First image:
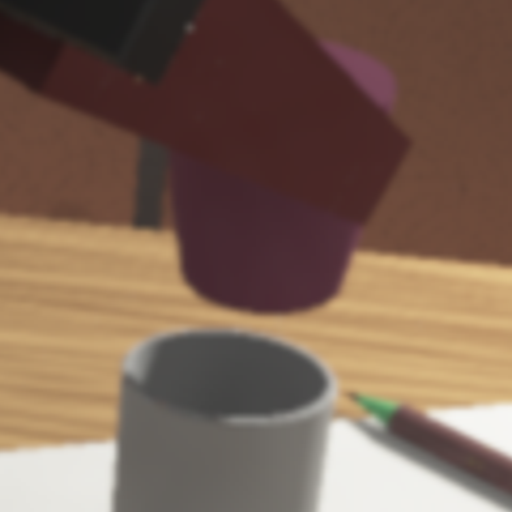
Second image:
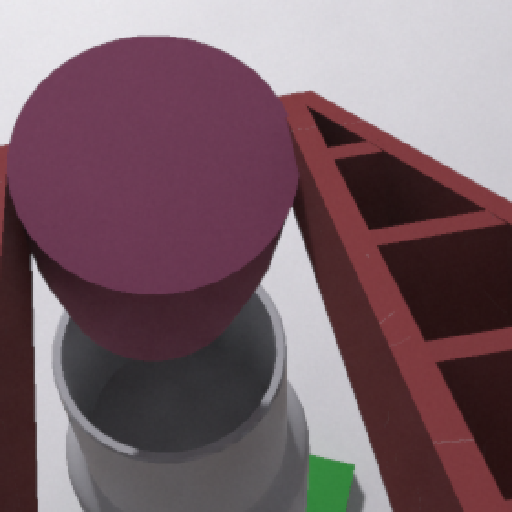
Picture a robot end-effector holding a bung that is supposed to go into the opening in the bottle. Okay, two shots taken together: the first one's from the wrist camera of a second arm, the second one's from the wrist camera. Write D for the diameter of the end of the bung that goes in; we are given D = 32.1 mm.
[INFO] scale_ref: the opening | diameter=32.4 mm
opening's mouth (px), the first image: [228, 372]
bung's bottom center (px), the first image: [261, 274]
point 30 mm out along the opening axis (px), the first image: [247, 201]
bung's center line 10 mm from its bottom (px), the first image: [267, 219]
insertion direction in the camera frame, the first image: [-0.03, 0.89, 0.45]
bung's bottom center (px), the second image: [152, 272]
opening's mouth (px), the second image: [167, 349]
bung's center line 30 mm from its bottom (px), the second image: [152, 174]
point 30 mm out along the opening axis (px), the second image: [149, 256]
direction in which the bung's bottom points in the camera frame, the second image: [0.05, 0.40, 0.91]
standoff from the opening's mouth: 16.7 mm
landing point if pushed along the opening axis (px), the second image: [162, 322]
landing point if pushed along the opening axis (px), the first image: [250, 366]

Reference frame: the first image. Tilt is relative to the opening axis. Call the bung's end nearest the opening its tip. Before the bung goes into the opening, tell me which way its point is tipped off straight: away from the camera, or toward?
Away

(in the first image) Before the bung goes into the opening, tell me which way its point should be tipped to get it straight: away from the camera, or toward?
Toward

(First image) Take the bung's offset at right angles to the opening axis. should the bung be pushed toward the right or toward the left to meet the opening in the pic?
toward the left

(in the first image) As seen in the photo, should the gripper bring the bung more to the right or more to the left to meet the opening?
It should bring it more to the left.

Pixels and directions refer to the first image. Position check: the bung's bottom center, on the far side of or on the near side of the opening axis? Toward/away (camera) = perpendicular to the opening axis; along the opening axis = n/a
far side

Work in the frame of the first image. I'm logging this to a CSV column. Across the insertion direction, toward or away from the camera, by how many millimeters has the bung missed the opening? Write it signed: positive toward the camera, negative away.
-3.0
